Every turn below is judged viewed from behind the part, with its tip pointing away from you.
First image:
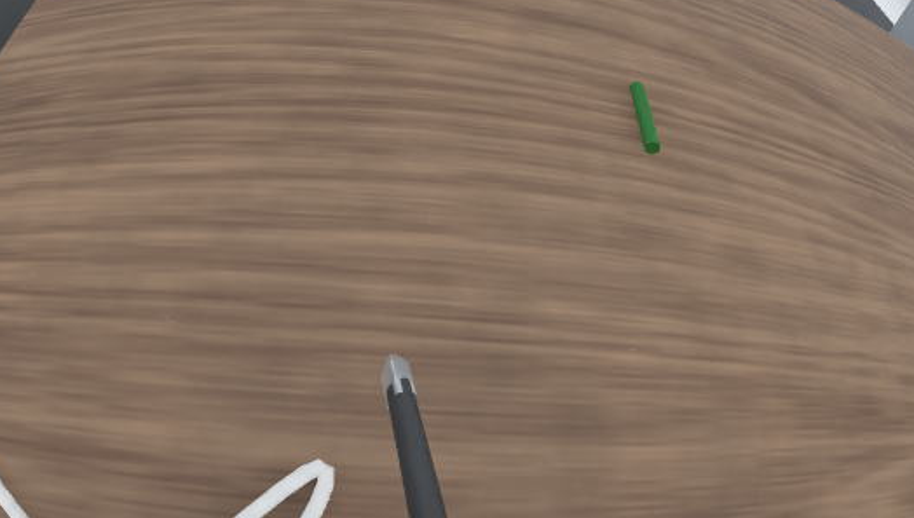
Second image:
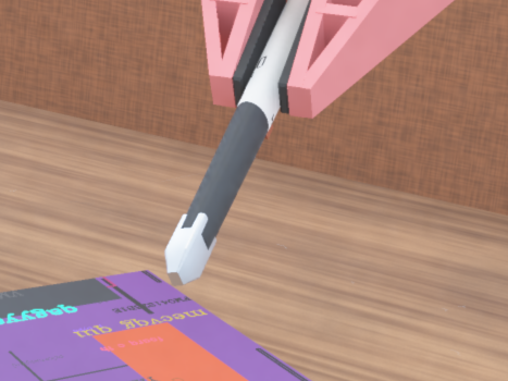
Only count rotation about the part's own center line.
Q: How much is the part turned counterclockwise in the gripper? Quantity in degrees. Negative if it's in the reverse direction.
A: -17

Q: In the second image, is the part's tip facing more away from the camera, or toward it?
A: Toward
